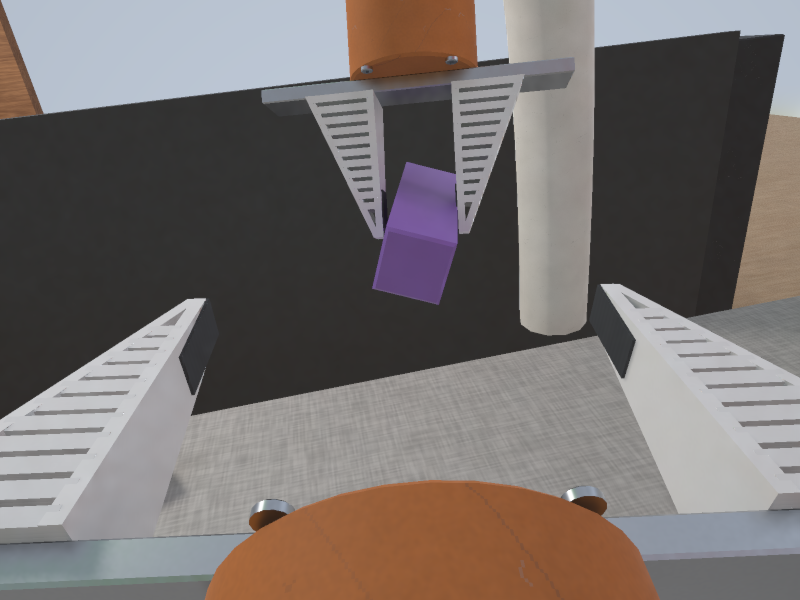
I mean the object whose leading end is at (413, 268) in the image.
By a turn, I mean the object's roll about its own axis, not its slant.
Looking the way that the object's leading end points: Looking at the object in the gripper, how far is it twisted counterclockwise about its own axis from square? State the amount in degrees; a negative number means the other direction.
19
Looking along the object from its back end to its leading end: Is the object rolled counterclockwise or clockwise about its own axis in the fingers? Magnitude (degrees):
Counterclockwise, 19°
